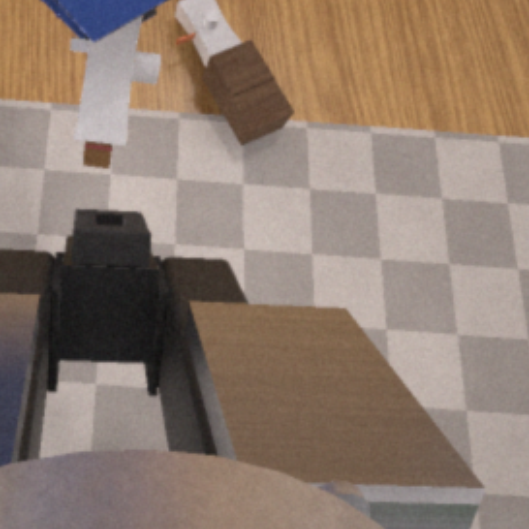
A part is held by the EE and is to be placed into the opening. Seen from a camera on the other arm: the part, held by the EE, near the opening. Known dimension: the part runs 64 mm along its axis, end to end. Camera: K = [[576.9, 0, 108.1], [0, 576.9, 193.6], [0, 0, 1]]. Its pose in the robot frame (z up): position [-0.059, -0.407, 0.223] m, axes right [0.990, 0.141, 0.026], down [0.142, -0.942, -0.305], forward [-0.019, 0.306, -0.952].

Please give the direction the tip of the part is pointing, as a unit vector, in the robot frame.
[0.00, -0.84, -0.55]
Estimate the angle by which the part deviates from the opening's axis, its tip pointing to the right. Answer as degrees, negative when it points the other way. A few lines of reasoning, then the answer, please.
Tip at x=95, y=162
20 mm back along its center line: x=110, y=52
If it were straight, that would be at x=101, y=52
The difference has a component of 8.8 px to the right
At about 5.6 px/mm, that's 8.8 / 5.6 = 1.6 mm
Its back end leans asin(1.6 / 20) = 5° that way, so its tip points to the left
So: -5
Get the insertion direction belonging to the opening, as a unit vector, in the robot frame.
[0.08, -0.88, -0.48]
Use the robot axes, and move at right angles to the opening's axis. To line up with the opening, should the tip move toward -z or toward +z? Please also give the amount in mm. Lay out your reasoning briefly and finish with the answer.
Move to the right ≈ 3.4 mm, along [1.00, 0.09, 0.00]
Move away from the viewer ≈ 0.2 mm, along [-0.04, 0.47, -0.88]
z: 3.4 × 0.0 + 0.2 × -0.88 = -0.2 mm
So: -z, 0.2 mm
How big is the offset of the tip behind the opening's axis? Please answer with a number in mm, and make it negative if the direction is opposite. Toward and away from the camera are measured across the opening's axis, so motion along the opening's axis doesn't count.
-0.2
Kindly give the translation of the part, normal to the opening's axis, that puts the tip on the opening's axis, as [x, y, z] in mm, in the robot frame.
[3.4, 0.4, -0.2]
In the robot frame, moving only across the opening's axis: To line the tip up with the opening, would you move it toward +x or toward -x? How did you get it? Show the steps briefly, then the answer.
Move to the right ≈ 3.4 mm, along [1.00, 0.09, 0.00]
Move away from the viewer ≈ 0.2 mm, along [-0.04, 0.47, -0.88]
x: 3.4 × 1.0 + 0.2 × -0.04 = 3.4 mm
So: +x
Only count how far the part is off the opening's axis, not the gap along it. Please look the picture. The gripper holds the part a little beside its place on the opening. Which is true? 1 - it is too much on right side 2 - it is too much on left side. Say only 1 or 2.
2
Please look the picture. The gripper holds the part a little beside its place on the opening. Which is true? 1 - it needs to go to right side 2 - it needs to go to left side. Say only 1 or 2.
1
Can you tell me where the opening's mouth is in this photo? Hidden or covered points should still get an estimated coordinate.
x=110, y=219
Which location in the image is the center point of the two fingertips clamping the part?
x=128, y=26
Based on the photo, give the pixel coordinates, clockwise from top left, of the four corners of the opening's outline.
x=95, y=213, x=123, y=215, x=126, y=226, x=96, y=224
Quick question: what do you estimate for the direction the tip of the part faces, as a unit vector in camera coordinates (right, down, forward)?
[-0.14, 0.96, 0.26]
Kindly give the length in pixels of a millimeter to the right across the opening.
5.3
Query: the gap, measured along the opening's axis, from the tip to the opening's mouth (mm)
10.8 mm
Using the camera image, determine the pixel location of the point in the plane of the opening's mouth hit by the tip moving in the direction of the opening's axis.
x=92, y=218
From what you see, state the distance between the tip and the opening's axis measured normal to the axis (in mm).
3.4 mm
